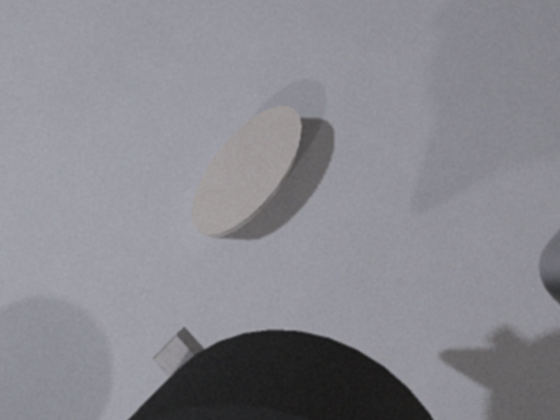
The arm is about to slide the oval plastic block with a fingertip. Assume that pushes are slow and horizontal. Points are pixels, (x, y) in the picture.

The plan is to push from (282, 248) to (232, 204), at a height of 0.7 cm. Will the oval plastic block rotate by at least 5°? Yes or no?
Yes
